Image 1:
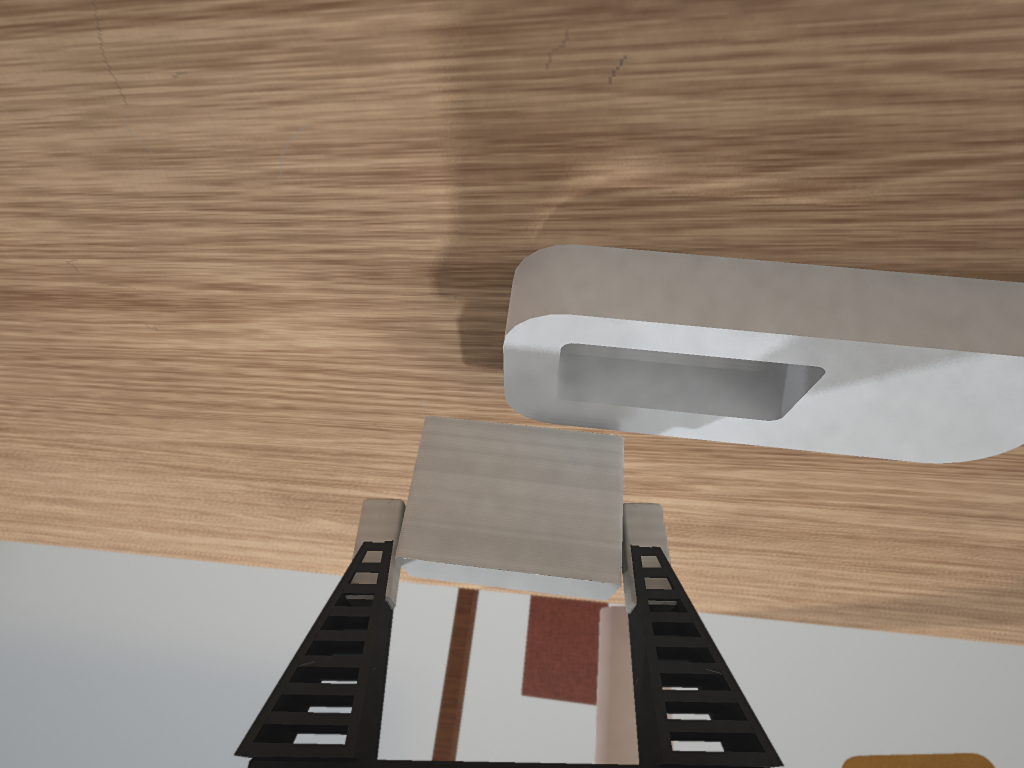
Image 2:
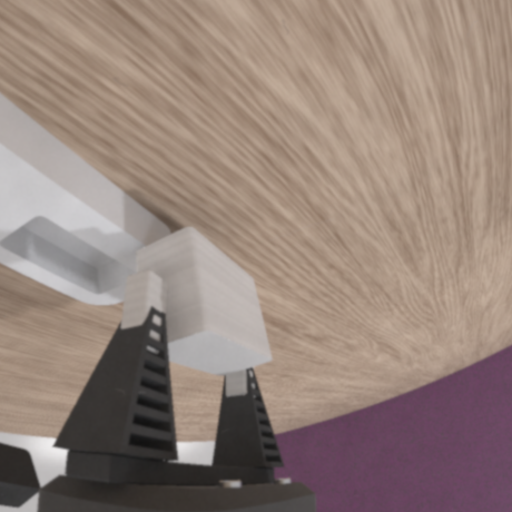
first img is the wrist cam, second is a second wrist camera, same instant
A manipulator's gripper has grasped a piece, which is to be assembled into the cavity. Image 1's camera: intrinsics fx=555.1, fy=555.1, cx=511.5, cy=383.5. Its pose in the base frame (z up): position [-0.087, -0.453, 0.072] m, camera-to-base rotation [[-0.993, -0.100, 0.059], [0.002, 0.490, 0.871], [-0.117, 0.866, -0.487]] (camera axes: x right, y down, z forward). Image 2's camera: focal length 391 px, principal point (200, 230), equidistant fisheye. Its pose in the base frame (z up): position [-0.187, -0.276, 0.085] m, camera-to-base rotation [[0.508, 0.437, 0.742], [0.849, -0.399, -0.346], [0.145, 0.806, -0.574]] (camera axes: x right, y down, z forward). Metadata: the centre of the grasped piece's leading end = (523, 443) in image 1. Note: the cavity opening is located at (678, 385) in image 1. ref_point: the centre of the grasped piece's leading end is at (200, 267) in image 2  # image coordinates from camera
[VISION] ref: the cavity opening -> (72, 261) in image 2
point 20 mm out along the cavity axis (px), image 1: (681, 482)
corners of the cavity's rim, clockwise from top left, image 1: (561, 341), (830, 367), (778, 421), (553, 399)
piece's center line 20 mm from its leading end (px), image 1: (513, 524)
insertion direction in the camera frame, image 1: [0.12, -0.87, 0.49]
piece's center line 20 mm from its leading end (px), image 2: (209, 321)
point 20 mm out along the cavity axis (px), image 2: (71, 317)
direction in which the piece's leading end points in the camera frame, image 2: [-0.14, -0.81, 0.57]
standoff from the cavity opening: 3 mm
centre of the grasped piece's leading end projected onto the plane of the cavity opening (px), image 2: (199, 261)
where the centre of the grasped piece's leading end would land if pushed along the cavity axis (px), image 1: (524, 434)
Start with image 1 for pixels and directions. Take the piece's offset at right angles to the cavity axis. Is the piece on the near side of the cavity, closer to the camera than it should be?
No
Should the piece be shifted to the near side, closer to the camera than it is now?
Yes
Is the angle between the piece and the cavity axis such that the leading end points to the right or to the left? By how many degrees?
0°
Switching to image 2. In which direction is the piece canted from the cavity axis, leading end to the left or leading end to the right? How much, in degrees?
0°
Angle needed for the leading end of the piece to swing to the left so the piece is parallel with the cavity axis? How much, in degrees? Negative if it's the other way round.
0
